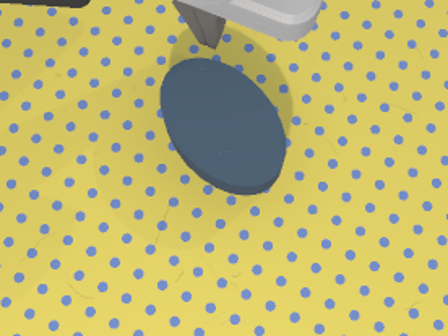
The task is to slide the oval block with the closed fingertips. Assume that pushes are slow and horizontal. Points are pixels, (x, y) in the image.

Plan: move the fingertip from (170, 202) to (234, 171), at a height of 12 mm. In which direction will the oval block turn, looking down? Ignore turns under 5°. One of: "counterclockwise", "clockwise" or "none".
counterclockwise
